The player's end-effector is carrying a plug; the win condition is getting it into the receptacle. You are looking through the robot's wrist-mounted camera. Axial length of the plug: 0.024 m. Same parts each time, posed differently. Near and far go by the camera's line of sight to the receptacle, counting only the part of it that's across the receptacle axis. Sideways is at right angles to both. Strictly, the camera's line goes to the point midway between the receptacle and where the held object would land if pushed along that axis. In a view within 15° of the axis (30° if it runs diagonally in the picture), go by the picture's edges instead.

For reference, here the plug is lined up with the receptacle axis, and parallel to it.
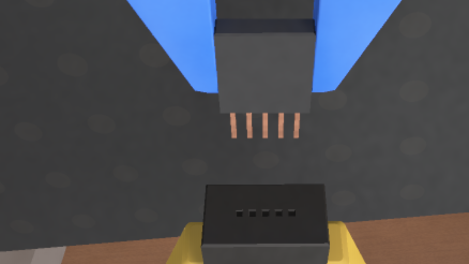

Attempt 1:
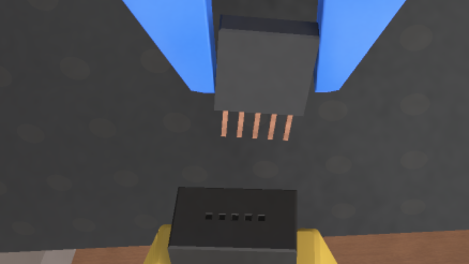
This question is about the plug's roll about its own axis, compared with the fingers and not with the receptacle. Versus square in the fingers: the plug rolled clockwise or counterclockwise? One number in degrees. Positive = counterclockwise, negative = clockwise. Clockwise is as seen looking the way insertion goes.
0

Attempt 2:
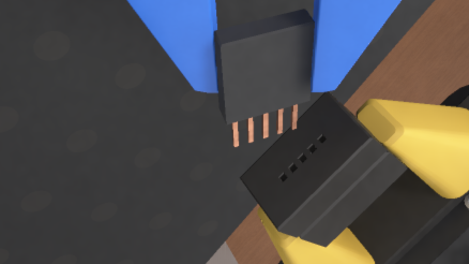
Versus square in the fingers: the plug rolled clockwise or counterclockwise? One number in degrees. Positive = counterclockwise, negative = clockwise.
+21
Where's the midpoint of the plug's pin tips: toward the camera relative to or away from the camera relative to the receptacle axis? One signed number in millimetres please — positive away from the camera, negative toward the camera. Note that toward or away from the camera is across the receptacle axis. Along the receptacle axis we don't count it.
-0.1

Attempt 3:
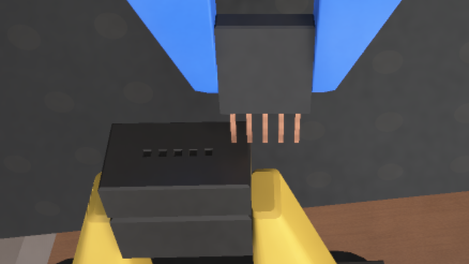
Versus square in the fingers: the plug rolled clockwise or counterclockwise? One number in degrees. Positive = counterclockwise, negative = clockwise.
0

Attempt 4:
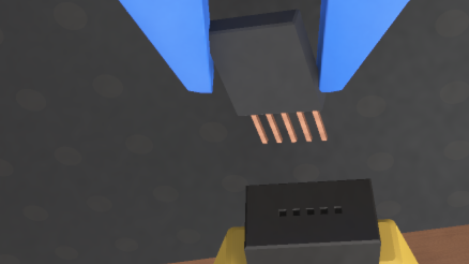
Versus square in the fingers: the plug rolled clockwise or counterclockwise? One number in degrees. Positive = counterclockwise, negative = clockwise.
-14
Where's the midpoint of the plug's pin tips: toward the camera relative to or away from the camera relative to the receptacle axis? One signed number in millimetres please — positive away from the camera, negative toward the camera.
+1.0

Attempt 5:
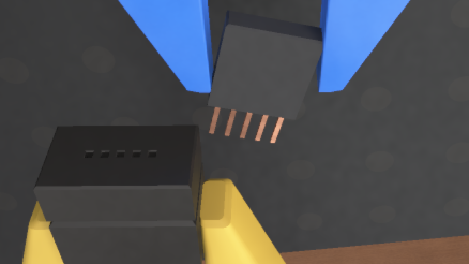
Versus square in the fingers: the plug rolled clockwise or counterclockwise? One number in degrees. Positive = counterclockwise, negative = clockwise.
0

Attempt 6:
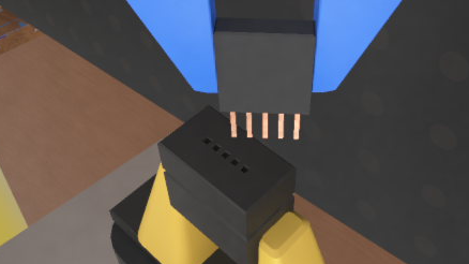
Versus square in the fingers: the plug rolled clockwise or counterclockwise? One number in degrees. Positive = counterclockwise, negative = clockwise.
-3
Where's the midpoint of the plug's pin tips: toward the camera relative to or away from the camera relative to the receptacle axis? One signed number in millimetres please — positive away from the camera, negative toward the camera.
-8.2

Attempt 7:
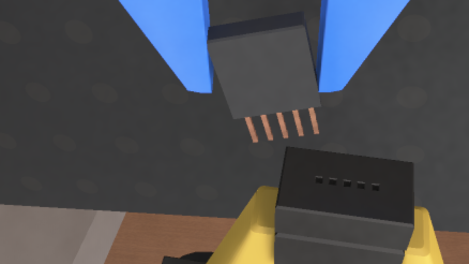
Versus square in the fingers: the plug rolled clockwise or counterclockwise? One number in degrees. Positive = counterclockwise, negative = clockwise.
0
